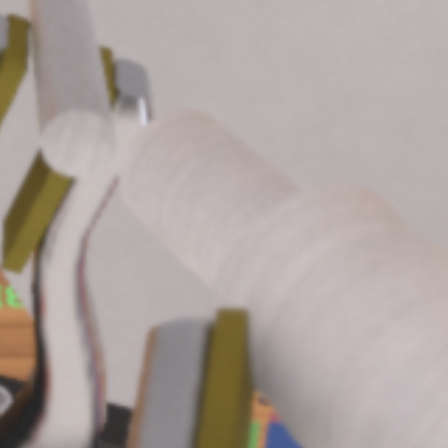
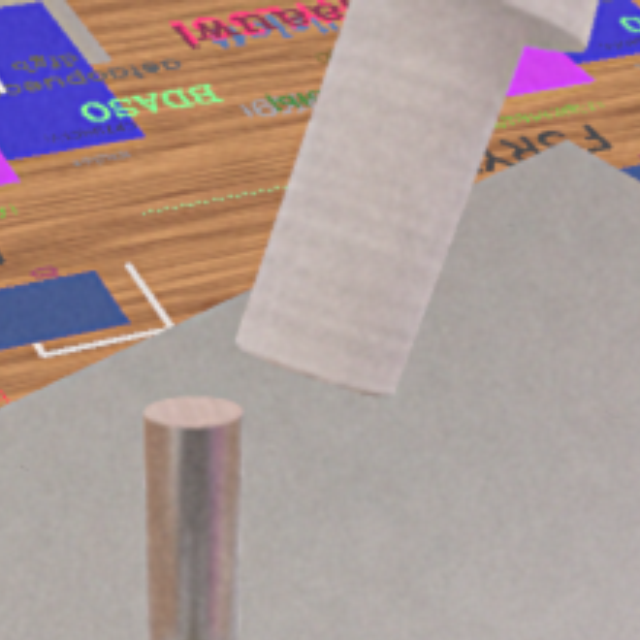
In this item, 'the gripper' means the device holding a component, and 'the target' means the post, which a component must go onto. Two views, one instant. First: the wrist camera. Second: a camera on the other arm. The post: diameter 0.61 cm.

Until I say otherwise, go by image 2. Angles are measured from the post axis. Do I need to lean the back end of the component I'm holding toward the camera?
Yes.

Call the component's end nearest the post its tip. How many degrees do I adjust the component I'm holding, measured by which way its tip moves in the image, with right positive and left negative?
18°

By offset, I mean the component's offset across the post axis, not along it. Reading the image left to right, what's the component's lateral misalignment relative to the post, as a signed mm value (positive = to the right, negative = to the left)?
+7.3 mm

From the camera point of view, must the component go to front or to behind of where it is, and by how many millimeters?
To front, 2.4 mm

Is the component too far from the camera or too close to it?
Too far from the camera, by 2.4 mm.
